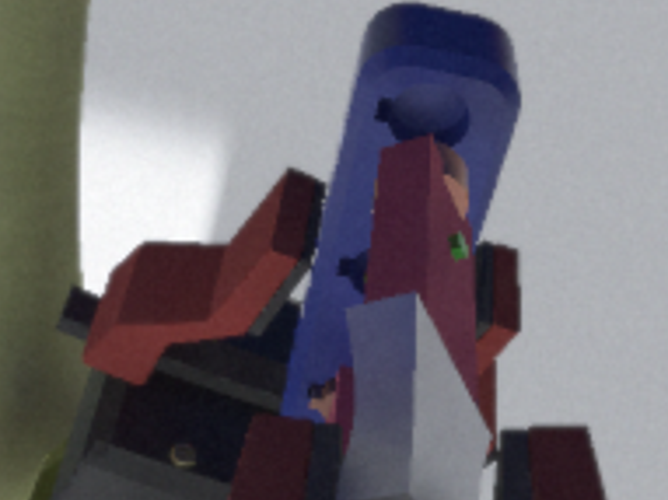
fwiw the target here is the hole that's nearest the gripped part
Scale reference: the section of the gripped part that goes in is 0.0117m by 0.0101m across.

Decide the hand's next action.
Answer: Roll the gripped part 33 deg clockwise, as seen from its tail end. Then push it straight in.
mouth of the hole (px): (429, 119)
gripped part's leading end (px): (427, 165)
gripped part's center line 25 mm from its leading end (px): (424, 291)
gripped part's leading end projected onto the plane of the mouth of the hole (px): (428, 118)
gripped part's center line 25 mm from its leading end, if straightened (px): (426, 292)
